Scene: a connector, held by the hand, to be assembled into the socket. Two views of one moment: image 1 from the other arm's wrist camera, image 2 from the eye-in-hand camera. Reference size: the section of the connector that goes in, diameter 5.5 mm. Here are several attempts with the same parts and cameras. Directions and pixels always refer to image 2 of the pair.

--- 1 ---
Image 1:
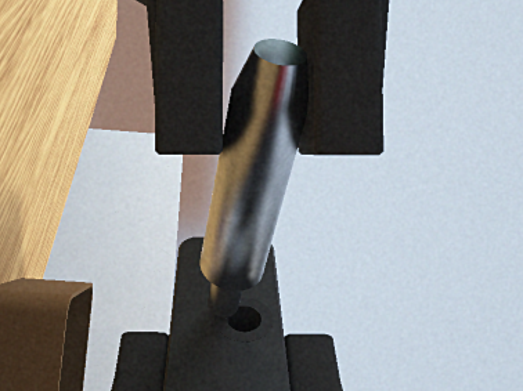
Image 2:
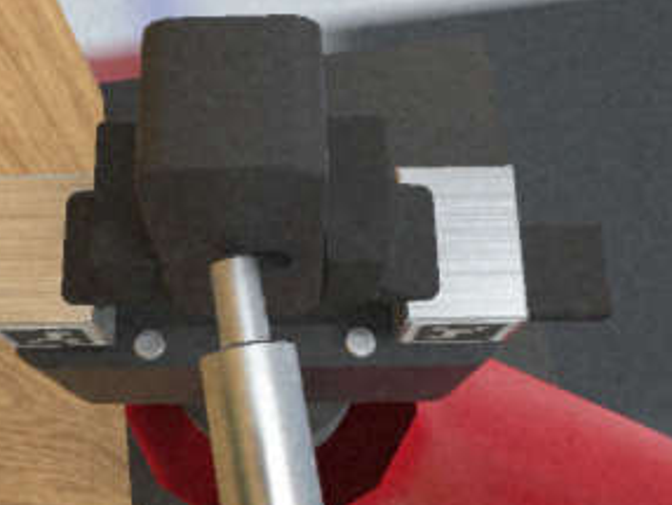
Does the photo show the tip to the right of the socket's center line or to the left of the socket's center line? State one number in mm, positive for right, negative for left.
-3.9
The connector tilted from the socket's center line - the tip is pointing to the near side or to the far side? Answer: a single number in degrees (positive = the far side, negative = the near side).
-8
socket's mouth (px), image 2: [266, 259]
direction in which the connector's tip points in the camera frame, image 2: [-0.15, -0.93, 0.33]

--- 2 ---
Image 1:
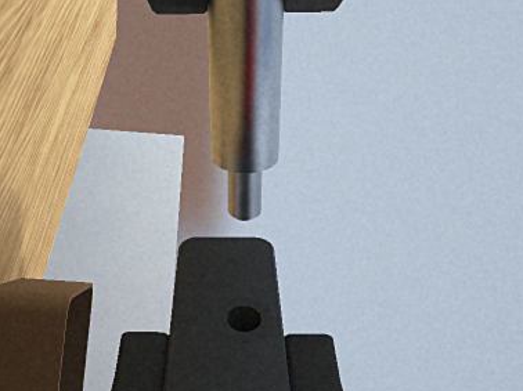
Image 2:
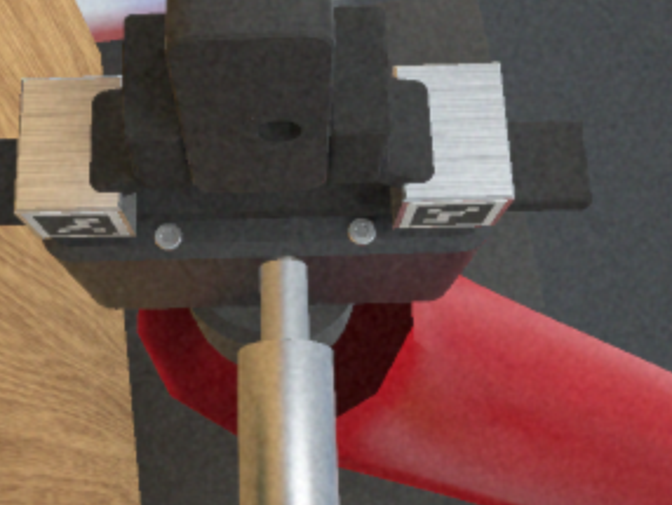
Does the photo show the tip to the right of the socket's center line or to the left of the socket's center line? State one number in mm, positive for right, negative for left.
0.0
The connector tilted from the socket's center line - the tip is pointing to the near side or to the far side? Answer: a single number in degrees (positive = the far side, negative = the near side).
1
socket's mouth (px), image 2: [279, 131]
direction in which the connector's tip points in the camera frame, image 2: [0.00, -0.90, 0.44]

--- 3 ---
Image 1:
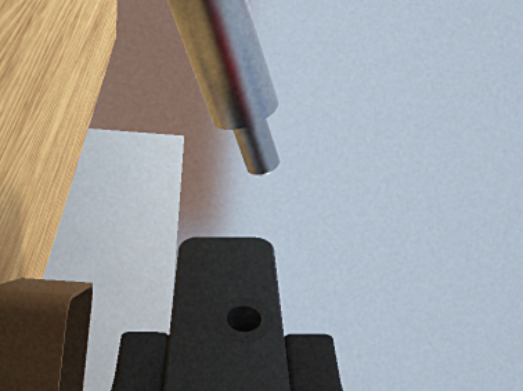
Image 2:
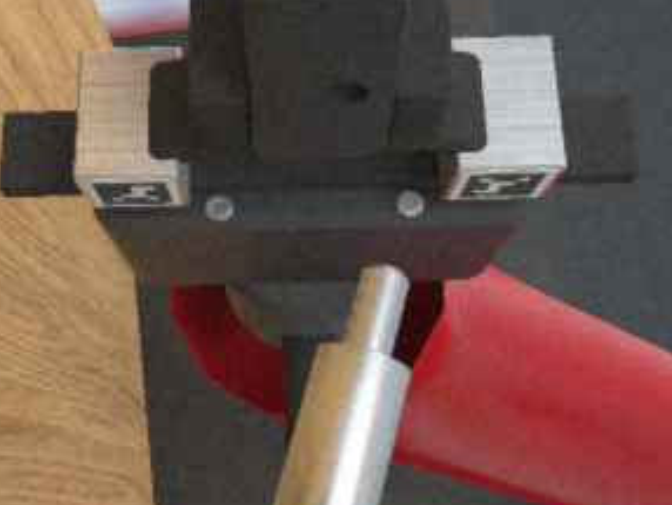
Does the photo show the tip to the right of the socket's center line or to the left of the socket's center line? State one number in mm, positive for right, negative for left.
3.7
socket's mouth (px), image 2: [345, 94]
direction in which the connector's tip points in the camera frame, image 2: [0.30, -0.87, 0.38]

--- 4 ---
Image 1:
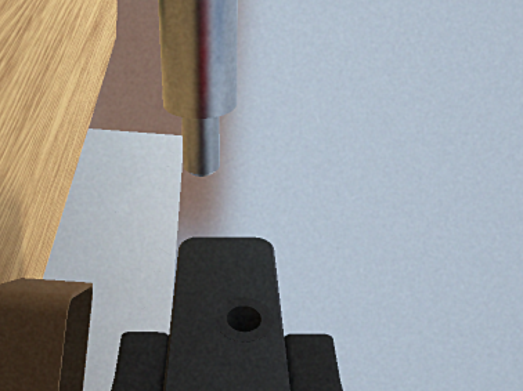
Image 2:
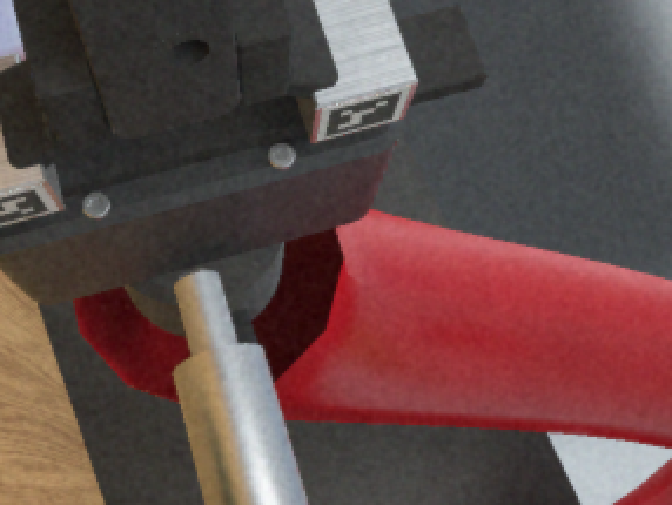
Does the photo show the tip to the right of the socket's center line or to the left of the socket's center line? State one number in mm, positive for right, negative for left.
-6.7
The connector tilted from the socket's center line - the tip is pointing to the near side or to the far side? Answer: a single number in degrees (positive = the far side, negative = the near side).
2
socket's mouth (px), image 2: [187, 53]
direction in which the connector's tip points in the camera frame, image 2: [-0.26, -0.85, 0.46]

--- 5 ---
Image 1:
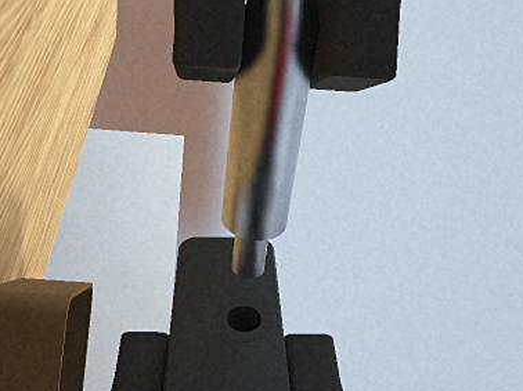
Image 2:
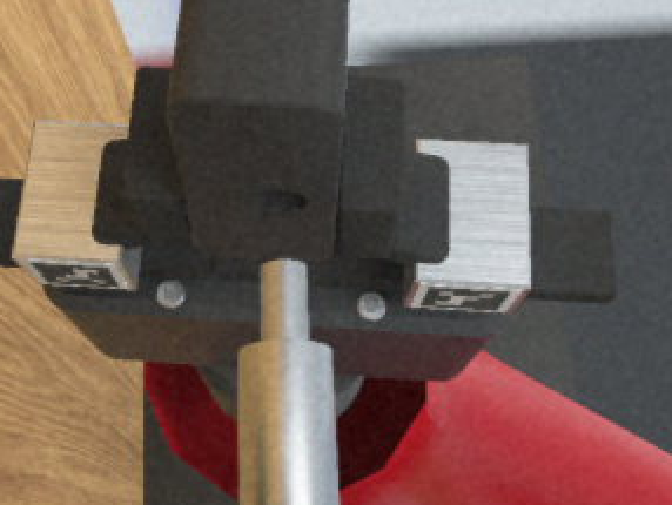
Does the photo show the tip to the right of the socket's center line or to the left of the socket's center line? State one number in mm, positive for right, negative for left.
0.4
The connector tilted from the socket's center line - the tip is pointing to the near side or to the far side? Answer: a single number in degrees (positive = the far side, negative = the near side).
-1
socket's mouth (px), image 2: [283, 200]
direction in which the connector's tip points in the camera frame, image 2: [0.00, -0.90, 0.44]
